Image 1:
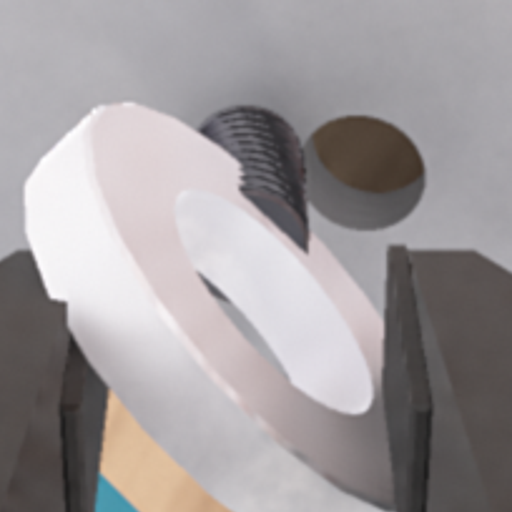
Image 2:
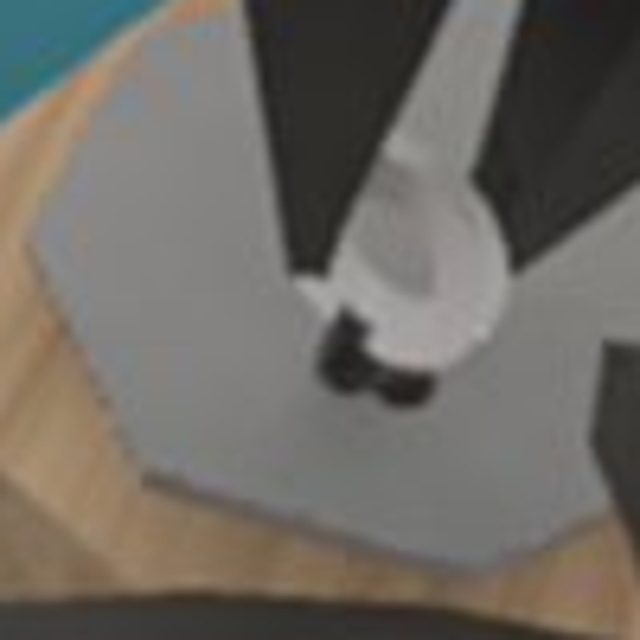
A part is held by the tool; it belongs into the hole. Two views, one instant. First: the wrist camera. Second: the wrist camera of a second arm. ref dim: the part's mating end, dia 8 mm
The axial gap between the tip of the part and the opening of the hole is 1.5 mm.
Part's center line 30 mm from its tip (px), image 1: [245, 390]
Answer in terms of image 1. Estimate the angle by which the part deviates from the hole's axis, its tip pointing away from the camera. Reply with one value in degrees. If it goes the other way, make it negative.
7
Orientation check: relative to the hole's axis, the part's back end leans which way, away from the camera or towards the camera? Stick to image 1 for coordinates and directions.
Towards
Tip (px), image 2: [343, 372]
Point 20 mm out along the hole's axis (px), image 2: [416, 285]
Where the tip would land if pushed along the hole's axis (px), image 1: [249, 147]
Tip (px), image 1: [245, 158]
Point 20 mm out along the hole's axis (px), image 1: [307, 331]
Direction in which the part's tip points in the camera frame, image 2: [-0.15, 0.57, 0.81]
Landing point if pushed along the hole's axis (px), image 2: [343, 379]
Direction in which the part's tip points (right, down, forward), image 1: [0.00, -0.51, 0.86]
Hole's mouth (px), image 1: [361, 174]
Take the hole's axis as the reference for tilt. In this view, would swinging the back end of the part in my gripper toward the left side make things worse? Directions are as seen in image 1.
No
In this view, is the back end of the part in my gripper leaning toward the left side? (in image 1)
No
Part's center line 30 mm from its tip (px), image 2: [406, 206]
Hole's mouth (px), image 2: [403, 382]
